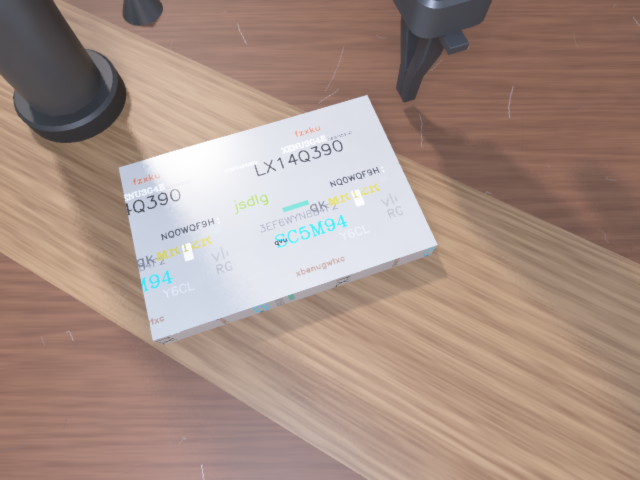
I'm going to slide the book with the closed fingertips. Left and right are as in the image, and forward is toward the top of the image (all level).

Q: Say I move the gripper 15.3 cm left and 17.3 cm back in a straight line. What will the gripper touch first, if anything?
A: The book
